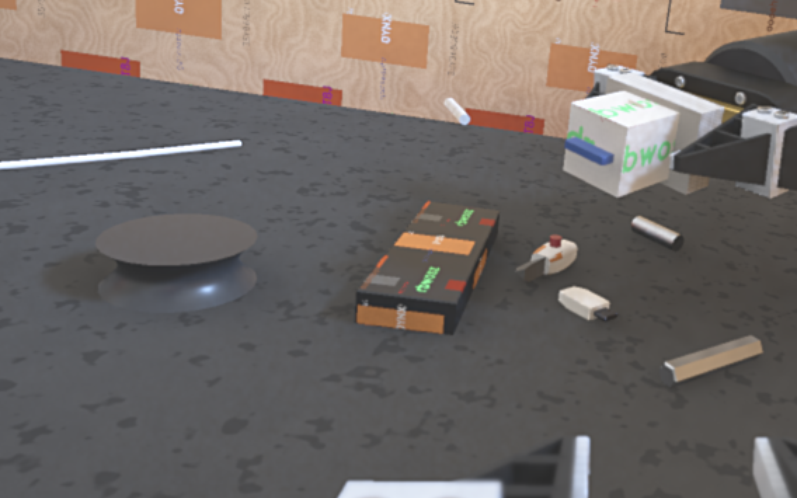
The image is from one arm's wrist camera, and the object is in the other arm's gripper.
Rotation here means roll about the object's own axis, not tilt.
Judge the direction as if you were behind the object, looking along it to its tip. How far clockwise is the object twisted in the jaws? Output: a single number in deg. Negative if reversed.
-5
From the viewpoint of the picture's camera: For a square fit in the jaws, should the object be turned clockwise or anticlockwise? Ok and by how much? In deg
Anticlockwise, 5°
